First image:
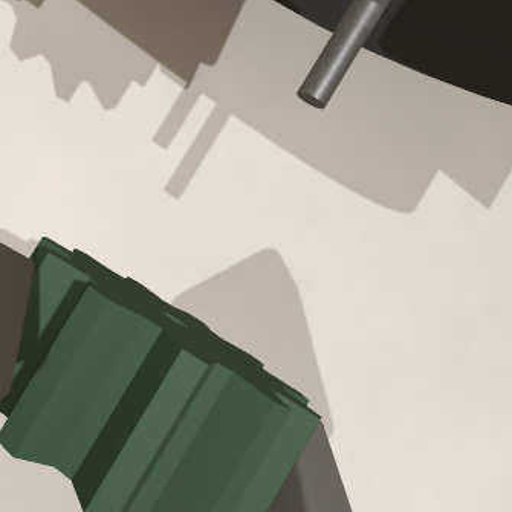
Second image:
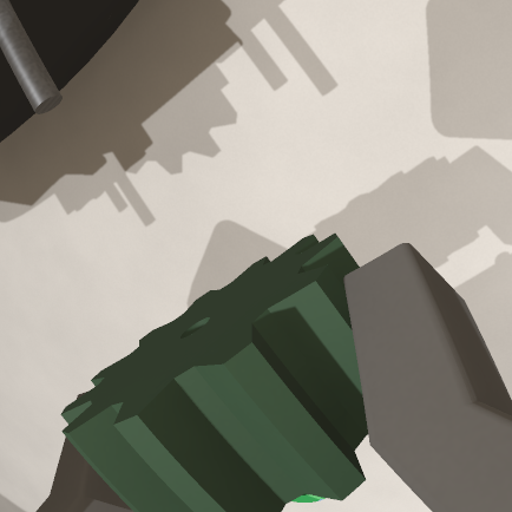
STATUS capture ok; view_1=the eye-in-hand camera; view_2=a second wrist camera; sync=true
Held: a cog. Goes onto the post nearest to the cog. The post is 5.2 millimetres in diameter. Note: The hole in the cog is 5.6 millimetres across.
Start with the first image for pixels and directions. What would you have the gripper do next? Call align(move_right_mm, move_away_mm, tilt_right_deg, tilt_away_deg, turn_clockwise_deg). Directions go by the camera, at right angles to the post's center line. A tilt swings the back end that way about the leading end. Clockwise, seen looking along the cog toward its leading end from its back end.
align(0.0, 0.0, 0, 0, 0)
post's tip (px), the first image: (310,100)
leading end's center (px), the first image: (176,320)
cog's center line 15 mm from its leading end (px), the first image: (128,400)
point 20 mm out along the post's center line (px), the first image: (248,202)
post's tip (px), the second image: (48,104)
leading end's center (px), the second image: (195,327)
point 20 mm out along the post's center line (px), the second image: (111,208)
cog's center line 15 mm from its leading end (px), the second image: (250,398)
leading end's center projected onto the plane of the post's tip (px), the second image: (48,104)
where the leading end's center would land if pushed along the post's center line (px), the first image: (310,100)
